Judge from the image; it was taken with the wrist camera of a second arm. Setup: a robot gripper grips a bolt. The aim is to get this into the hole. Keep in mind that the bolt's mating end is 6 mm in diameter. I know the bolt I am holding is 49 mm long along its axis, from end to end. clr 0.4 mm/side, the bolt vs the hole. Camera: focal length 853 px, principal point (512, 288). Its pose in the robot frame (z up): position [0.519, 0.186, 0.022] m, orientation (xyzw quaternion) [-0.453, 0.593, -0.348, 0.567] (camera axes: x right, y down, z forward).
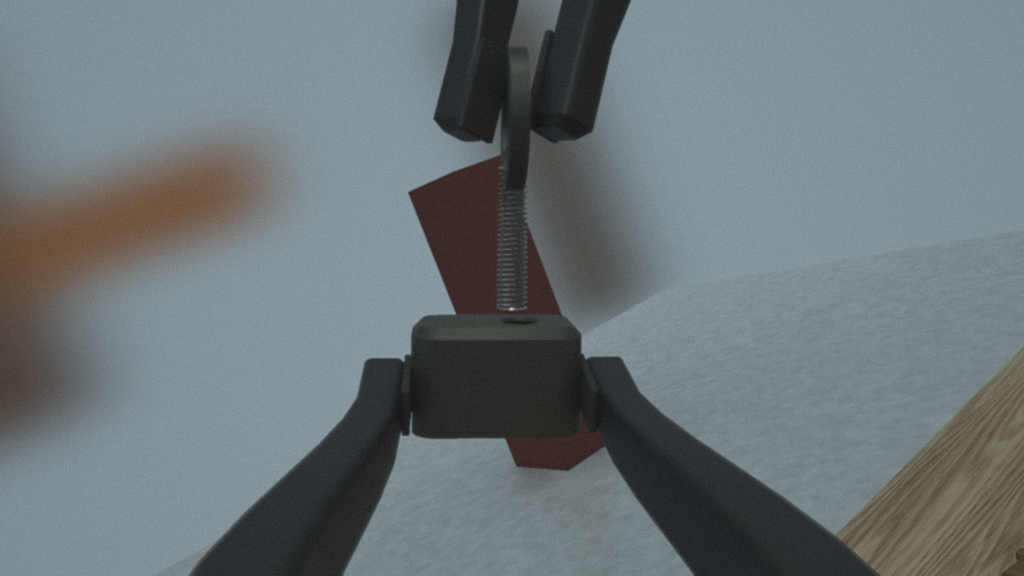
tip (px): (511, 308)
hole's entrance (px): (519, 320)
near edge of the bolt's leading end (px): (511, 311)
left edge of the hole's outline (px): (502, 320)
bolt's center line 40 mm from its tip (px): (514, 95)
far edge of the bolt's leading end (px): (511, 306)
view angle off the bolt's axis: 80 deg
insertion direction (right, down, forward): [-0.01, 0.99, 0.14]
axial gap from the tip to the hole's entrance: 3 mm
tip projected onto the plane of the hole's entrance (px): (511, 326)
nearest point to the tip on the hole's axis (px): (520, 303)

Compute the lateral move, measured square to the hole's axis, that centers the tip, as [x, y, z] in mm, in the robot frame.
[5.8, -1.2, -0.5]

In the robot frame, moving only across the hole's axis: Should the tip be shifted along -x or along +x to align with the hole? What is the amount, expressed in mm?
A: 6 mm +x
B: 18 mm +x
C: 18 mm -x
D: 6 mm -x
A

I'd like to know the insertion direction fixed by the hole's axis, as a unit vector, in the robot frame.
[0.00, 0.37, -0.93]

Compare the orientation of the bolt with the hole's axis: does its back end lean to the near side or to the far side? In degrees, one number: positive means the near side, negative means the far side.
0

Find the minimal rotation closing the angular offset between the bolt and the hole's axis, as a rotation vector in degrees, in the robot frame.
[0, 0, 0]

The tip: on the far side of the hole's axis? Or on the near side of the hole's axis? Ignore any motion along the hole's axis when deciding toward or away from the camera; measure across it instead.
near side

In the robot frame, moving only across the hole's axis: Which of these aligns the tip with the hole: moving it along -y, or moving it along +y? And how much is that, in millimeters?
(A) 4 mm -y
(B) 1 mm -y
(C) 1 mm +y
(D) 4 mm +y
B
